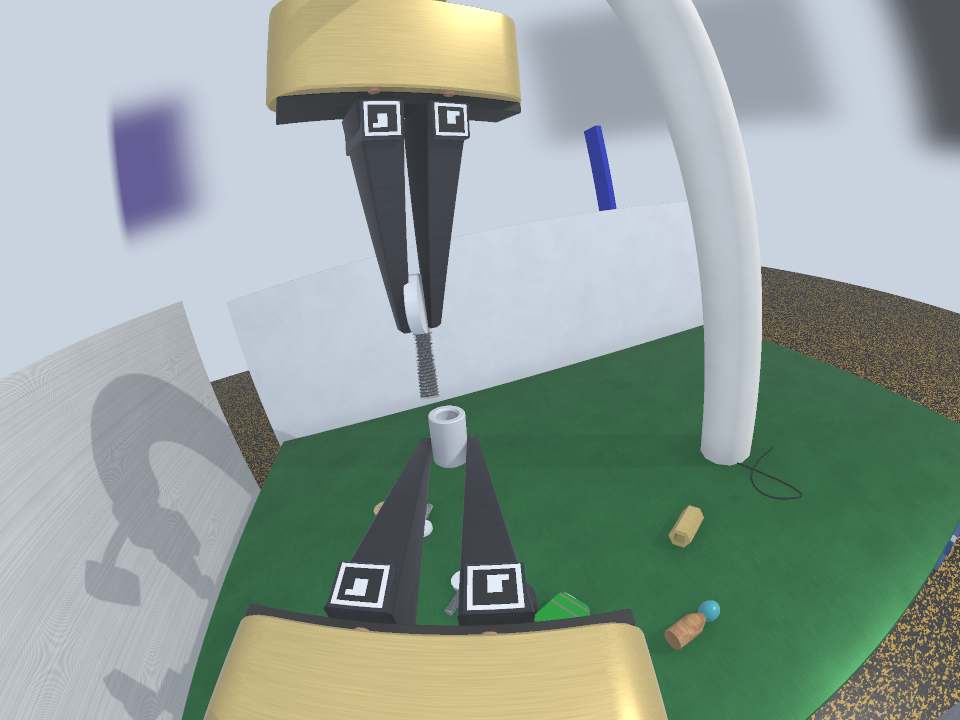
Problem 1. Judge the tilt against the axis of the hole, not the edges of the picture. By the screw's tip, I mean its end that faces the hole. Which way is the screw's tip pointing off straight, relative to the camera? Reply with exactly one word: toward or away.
toward

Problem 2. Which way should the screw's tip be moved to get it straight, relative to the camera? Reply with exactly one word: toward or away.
away

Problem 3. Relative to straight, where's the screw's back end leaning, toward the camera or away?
It's leaning away from the camera.

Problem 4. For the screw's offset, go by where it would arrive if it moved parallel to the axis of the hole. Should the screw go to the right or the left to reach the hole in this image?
The right

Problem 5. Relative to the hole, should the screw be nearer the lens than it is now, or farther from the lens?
Nearer

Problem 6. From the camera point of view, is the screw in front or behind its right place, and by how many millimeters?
Behind, 13.3 mm
